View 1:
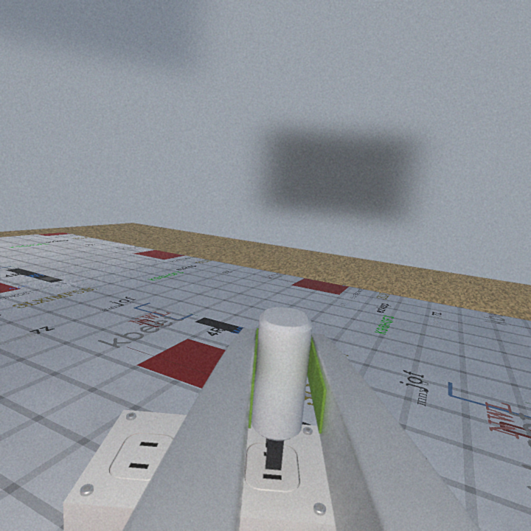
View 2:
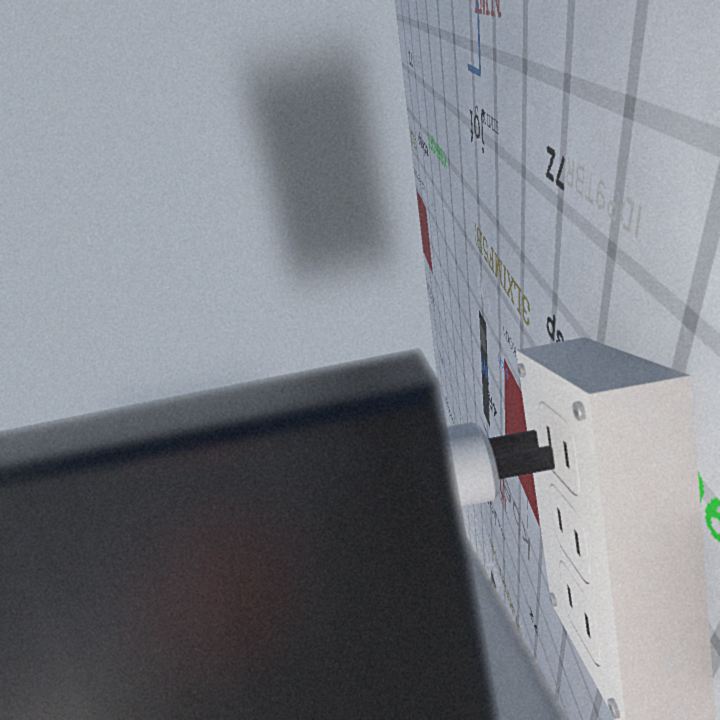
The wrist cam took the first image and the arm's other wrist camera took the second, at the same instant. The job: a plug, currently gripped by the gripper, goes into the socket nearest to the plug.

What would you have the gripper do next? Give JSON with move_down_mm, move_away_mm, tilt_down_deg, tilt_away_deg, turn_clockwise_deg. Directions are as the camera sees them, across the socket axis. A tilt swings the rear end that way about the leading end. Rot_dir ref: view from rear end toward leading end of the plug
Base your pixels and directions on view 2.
{"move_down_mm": 0.0, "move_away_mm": 0.0, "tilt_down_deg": 0, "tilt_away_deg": -1, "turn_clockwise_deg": 0}
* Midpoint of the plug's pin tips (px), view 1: [272, 457]
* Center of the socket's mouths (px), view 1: [272, 465]
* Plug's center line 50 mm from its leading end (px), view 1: [283, 342]
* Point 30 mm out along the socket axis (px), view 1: [278, 398]
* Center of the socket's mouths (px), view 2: [557, 446]
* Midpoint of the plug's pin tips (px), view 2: [545, 448]
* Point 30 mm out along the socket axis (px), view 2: [450, 465]
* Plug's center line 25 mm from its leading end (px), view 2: [456, 464]
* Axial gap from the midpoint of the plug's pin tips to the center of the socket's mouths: 3.4 mm
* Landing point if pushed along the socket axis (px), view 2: [557, 446]
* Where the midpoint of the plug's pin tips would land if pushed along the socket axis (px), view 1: [272, 465]
